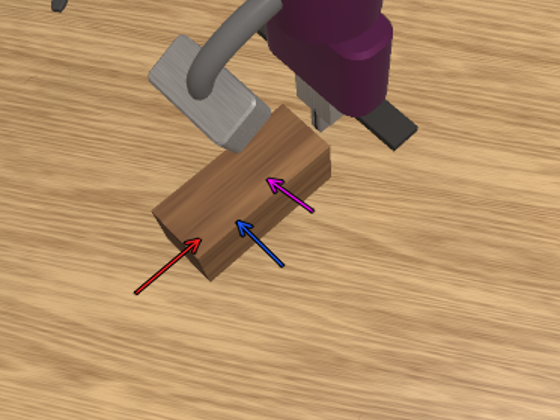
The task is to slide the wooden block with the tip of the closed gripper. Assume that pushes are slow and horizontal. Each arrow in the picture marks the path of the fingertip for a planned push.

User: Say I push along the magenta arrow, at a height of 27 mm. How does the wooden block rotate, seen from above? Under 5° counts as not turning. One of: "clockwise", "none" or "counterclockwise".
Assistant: counterclockwise
